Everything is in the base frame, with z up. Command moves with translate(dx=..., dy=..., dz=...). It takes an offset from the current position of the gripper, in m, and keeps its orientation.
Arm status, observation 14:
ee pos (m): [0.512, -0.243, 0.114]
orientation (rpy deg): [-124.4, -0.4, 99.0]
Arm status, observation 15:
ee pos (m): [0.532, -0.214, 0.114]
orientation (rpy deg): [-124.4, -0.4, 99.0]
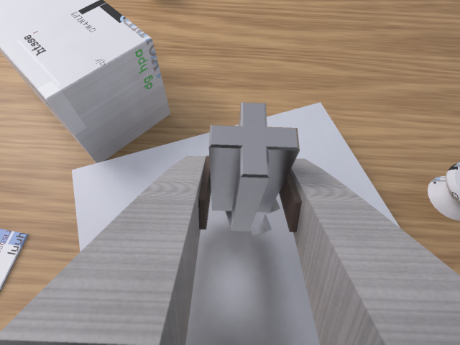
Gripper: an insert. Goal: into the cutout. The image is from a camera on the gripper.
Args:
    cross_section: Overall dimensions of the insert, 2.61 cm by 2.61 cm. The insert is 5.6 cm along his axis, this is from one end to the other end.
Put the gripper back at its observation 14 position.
translate(dx=-0.020, dy=-0.029, dz=0.000)
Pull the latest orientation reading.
[-124.4, -0.4, 99.0]
